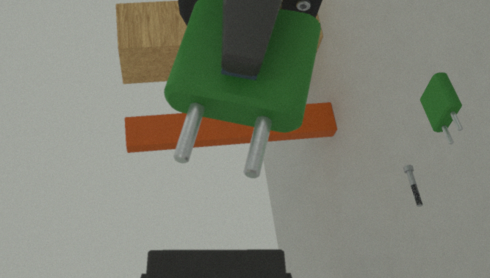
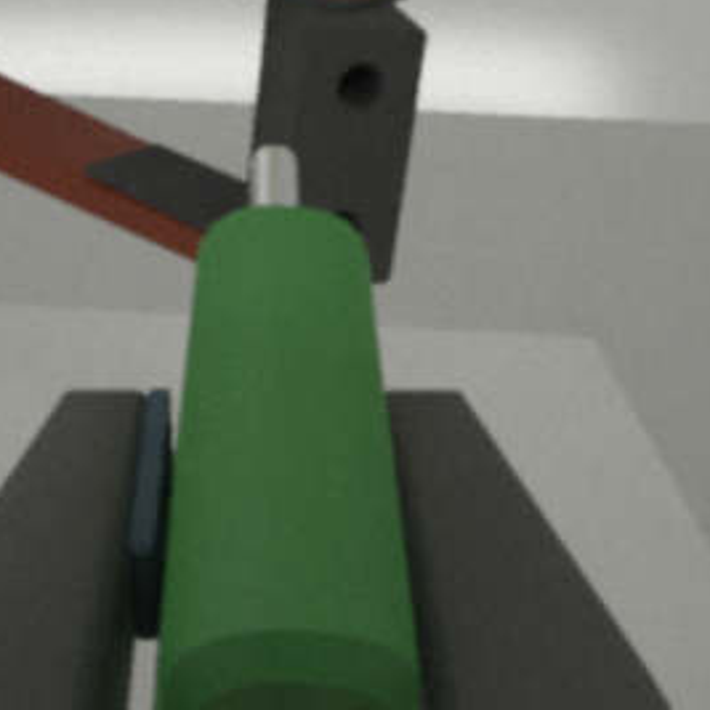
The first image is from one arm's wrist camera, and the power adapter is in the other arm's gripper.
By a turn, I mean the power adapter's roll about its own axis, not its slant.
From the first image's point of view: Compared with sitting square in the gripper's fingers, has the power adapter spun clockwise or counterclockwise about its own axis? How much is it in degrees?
Counterclockwise, 7°
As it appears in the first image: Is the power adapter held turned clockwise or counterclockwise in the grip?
Counterclockwise
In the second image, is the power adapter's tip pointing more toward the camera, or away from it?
Away
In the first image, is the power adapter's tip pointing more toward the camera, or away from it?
Toward
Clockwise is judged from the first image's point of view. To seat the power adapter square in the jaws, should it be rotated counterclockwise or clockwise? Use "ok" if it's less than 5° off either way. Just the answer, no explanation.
Clockwise
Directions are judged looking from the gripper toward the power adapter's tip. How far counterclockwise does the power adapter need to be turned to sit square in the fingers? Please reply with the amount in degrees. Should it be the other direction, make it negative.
+7
